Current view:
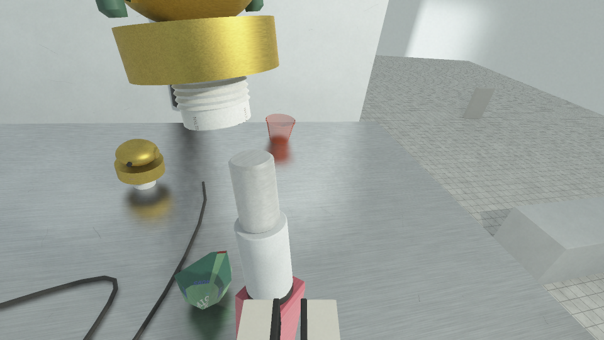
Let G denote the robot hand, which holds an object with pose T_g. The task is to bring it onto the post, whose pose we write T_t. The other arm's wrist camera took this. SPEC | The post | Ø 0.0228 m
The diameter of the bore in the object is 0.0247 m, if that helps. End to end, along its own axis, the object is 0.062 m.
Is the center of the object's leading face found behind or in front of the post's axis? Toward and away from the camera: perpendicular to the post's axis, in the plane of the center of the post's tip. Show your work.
Leading end at (218, 120), post at (250, 157)
Gap along the axis ≈ 24.2 mm
Pushed straight on, it lands at (228, 170)
Its miss has a component of 9.1 px toward the viewer
Scale that way ≈ 0.89 px/mm
Offset = 9.1 / 0.89 = 10.2 mm
Answer: In front

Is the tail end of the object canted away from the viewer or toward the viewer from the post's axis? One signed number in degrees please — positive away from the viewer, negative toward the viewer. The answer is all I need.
2

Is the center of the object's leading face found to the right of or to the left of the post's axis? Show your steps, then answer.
Leading end at (218, 120), post at (250, 157)
Gap along the axis ≈ 24.2 mm
Pushed straight on, it lands at (228, 170)
Its miss has a component of 24.5 px to the left
Scale that way ≈ 2.12 px/mm
Offset = 24.5 / 2.12 = 11.6 mm
Answer: Left

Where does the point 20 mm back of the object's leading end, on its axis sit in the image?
(208, 70)

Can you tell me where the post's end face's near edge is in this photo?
(253, 166)

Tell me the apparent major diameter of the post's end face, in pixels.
40

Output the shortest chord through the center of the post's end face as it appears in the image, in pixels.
16

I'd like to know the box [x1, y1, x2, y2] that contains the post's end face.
[230, 149, 270, 166]

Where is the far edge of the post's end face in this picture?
(248, 149)

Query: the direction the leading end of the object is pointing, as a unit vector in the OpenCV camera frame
[0.08, 0.89, 0.44]

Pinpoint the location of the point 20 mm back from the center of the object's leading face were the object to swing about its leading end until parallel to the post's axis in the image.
(208, 71)

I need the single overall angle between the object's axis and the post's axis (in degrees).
2
